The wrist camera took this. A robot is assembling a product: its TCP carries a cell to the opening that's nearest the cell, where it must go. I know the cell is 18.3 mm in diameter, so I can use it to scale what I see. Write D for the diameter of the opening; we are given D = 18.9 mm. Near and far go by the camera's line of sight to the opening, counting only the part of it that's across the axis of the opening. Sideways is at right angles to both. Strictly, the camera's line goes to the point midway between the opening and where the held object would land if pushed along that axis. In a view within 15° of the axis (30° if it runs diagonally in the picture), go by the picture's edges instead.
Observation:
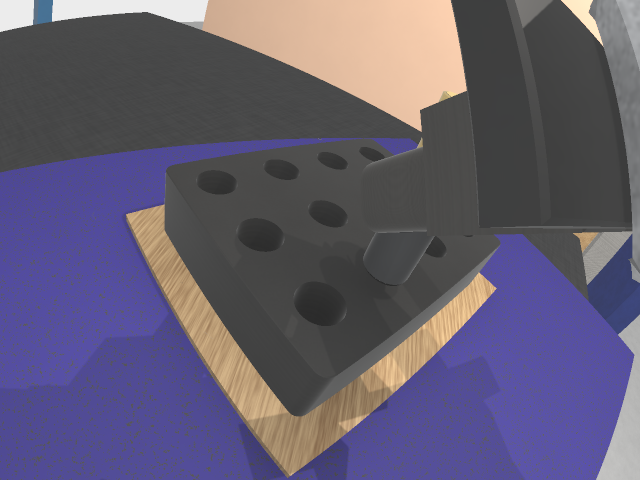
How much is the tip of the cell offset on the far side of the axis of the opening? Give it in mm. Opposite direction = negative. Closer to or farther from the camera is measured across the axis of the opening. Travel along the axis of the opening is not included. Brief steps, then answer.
Lower end at [385, 266], opening at [385, 268]
Gap along the axis ≈ 9.2 mm
Pushed straight in, it lands at [375, 283]
Its miss has a component of 17.6 px towards the camera
Scale that way ≈ 1.62 px/mm
Offset = 17.6 / 1.62 = 10.9 mm
So: -10.9
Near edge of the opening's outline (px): [377, 281]
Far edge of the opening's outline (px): [392, 256]
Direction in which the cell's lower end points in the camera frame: [-0.30, 0.74, 0.60]
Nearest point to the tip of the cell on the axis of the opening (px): [395, 252]
